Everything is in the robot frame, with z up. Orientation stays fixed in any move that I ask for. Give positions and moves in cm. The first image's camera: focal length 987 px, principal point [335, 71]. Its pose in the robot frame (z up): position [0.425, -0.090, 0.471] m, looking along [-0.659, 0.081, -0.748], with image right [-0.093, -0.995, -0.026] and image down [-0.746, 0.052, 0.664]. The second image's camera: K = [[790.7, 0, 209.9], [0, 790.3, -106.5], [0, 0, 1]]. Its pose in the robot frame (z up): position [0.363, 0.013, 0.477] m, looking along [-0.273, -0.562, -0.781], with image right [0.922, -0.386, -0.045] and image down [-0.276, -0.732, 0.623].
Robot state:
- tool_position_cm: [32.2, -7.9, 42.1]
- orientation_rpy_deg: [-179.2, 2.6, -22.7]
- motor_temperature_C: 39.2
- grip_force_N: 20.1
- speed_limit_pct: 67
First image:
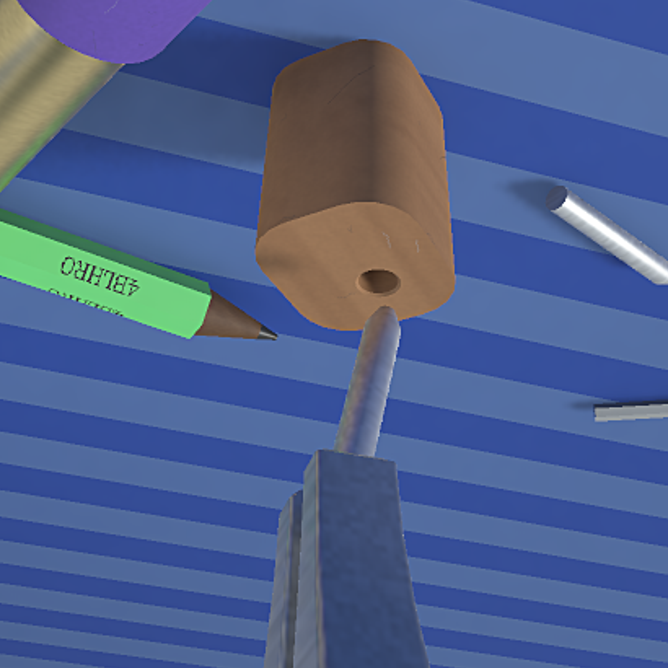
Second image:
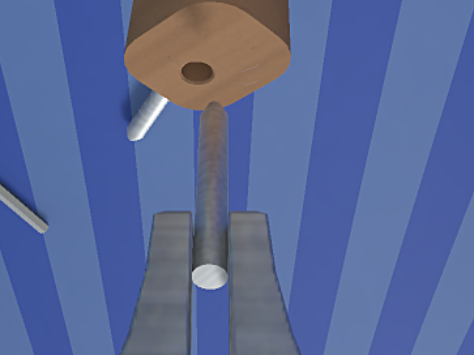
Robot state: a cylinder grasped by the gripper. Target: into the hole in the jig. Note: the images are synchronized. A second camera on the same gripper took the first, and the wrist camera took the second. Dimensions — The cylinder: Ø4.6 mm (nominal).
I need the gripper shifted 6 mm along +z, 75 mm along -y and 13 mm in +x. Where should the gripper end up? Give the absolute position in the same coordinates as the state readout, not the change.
[33.5, -15.4, 42.7]
